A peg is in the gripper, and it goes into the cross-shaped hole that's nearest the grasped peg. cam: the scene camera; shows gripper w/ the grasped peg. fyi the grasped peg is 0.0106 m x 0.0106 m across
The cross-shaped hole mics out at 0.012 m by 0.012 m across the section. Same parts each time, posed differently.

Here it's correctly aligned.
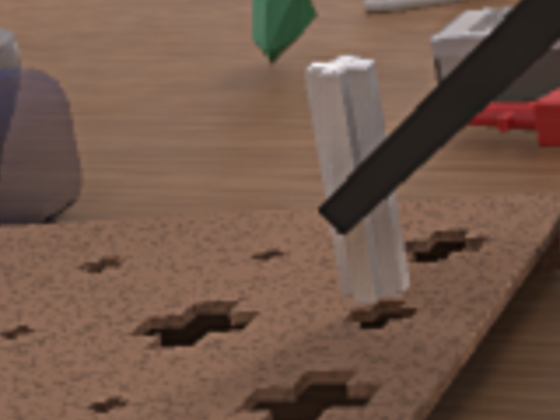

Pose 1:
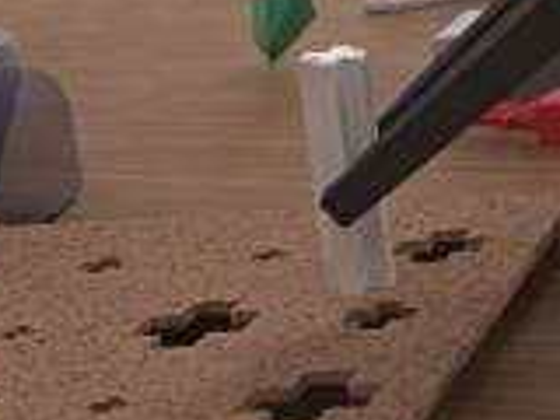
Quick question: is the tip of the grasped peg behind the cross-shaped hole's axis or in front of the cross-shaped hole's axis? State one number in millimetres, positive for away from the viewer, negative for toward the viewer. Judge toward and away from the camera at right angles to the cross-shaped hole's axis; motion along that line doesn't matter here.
-2.6
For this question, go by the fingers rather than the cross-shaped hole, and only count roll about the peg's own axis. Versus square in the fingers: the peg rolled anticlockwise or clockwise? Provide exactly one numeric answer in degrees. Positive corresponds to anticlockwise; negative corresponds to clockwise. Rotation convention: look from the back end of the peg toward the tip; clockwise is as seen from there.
-13
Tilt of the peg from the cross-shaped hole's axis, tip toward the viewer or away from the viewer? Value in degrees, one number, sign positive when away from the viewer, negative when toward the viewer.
1
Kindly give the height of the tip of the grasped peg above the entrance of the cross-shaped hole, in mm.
6.1 mm

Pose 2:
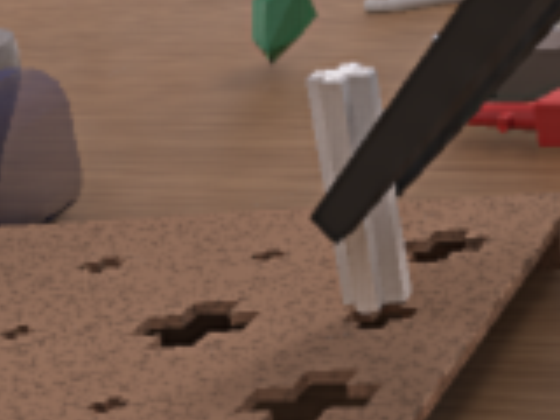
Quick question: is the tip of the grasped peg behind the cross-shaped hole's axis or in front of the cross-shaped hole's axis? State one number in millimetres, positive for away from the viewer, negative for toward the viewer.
-0.5
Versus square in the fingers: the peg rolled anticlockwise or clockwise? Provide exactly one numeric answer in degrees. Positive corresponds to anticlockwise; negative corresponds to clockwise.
9
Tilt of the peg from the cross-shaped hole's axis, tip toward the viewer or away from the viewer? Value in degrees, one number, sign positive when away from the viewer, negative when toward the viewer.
0
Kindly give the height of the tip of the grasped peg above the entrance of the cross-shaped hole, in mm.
2.4 mm

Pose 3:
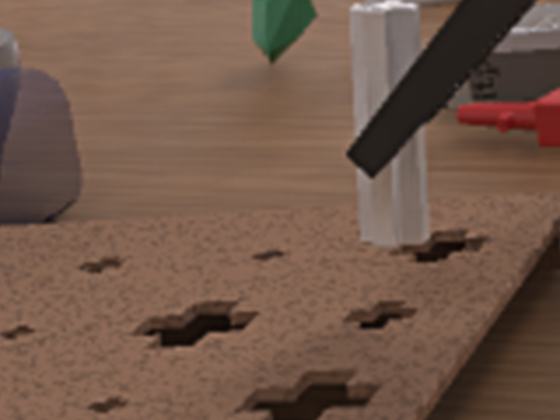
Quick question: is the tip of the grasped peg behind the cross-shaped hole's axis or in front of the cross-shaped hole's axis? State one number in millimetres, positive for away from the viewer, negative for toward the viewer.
0.0
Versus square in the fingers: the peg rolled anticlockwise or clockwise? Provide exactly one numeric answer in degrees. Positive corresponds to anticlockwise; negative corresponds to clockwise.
0
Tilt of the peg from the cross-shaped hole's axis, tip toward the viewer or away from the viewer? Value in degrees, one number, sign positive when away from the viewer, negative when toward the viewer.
-6
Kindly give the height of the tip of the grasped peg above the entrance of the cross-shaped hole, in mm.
11.5 mm

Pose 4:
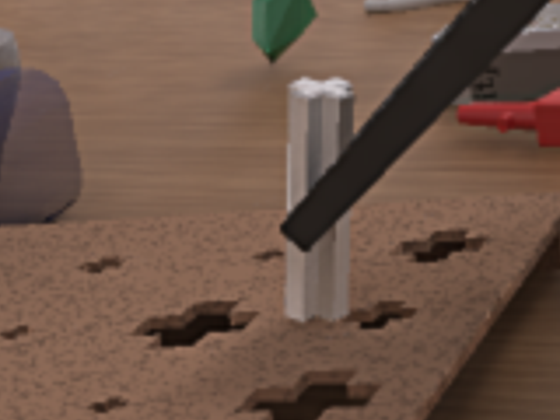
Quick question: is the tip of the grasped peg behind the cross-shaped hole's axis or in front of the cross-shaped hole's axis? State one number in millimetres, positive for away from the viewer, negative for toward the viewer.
3.9
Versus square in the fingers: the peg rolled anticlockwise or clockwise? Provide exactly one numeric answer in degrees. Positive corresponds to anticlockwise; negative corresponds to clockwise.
-29
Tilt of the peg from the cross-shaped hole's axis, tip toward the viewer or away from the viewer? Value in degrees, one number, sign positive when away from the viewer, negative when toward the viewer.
5
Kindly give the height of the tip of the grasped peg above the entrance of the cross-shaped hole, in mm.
1.1 mm

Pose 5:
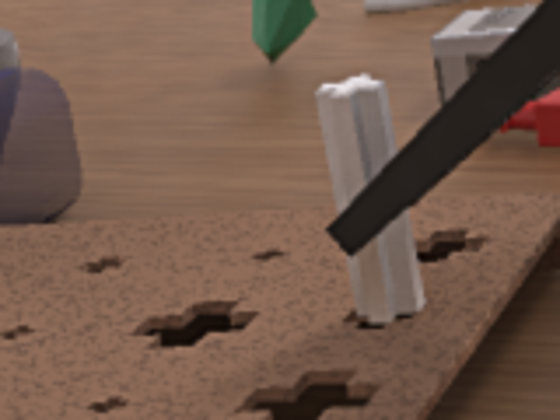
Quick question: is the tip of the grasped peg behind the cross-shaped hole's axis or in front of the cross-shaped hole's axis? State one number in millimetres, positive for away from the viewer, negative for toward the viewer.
-0.8
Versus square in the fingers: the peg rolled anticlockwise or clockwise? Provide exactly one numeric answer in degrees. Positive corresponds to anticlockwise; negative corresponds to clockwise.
5
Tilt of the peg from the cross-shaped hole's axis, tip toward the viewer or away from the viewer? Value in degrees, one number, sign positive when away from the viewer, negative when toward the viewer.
0
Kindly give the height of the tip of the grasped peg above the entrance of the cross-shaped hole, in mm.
0.2 mm
